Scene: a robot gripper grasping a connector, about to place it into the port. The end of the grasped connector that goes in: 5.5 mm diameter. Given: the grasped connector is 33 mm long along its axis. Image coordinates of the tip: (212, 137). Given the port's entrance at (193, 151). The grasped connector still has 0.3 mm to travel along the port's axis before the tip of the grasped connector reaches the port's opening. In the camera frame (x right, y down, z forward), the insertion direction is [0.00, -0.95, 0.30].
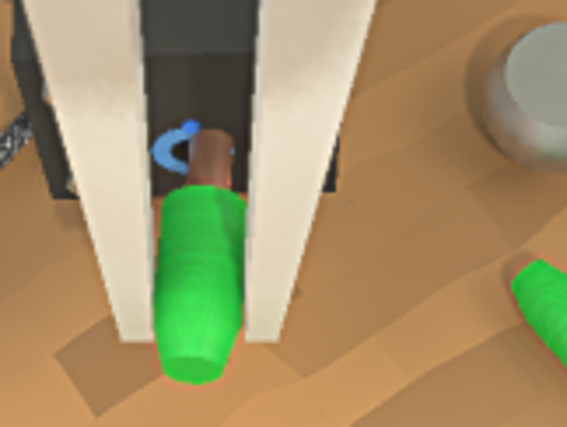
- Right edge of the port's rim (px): (216, 151)
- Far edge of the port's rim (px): (193, 163)
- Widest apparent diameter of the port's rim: 46 px
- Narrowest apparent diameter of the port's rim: 26 px
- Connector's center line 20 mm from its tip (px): (200, 274)
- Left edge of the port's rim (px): (170, 151)
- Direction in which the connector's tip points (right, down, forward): [0.07, -0.93, 0.36]
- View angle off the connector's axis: 54°
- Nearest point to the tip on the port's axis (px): (193, 153)
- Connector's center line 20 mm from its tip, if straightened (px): (212, 279)
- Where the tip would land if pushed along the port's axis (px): (212, 135)

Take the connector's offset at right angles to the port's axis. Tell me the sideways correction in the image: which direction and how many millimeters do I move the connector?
Left, 2.4 mm

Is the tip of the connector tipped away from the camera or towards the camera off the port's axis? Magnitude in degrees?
3° away

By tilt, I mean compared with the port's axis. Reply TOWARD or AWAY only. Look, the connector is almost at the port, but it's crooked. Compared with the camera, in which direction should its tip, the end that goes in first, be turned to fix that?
TOWARD

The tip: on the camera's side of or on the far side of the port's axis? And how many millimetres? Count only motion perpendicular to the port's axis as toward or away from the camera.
3.7 mm to the camera's side

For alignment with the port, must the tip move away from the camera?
Yes

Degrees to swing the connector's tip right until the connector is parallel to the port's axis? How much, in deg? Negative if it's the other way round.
-4

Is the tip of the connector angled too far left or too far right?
Too far right
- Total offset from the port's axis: 4.4 mm
